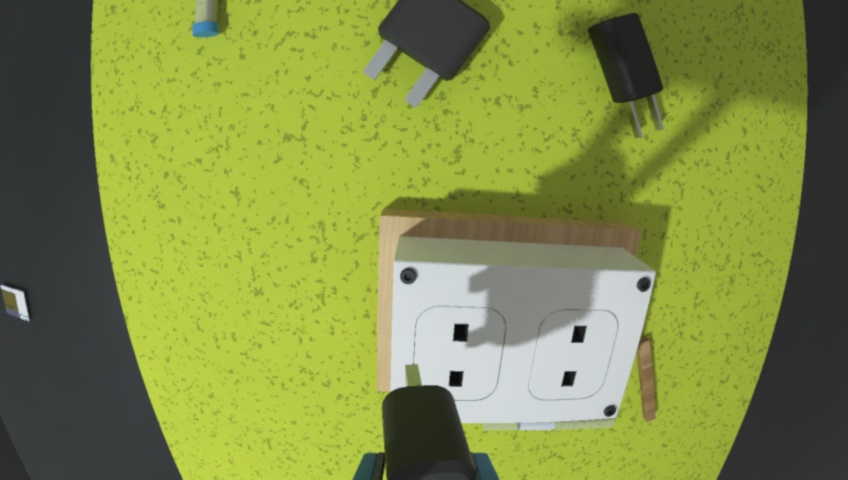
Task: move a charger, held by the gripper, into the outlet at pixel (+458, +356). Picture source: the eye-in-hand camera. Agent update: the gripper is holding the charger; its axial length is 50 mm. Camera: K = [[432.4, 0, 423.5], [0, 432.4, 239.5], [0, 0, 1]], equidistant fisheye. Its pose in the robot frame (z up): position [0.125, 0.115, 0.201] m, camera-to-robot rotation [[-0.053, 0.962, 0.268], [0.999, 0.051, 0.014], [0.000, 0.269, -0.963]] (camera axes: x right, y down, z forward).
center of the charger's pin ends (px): (411, 399)
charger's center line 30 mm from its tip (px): (422, 466)
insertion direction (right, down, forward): [0.00, -0.27, 0.96]
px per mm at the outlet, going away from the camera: 2.1
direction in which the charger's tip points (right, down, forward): [-0.12, -0.28, 0.95]
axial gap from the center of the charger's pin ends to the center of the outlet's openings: 37.6 mm
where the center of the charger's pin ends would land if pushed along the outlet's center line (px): (414, 343)
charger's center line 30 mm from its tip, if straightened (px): (409, 465)
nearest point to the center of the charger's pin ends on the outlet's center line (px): (466, 414)
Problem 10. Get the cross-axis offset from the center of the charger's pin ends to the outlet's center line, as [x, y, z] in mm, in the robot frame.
[5.3, 18.1, 0.0]
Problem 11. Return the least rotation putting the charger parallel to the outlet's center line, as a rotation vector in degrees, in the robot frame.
[7, 0, 0]
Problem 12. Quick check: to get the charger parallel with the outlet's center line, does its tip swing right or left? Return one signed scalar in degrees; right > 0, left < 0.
+7
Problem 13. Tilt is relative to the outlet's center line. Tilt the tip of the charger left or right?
Right
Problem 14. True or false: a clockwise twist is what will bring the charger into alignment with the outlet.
True
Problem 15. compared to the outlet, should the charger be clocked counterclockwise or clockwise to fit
clockwise
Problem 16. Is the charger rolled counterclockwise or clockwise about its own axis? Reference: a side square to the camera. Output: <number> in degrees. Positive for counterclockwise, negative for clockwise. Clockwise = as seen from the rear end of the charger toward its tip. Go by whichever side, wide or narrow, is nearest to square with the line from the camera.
-6
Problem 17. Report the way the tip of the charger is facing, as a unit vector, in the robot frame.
[-0.01, -0.12, -0.99]
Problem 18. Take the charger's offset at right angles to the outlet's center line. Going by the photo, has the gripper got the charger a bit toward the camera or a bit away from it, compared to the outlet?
A bit toward the camera, 7.2 mm.
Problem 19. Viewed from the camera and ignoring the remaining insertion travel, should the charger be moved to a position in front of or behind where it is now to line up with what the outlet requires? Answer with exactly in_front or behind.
behind
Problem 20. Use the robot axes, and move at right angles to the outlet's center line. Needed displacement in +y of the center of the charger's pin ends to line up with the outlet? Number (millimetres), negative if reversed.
+18.1
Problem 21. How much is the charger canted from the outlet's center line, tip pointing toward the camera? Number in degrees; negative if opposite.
+1
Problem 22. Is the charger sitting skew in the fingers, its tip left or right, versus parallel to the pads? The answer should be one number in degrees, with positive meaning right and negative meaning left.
-7
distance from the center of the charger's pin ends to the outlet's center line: 18.8 mm
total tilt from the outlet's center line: 7°
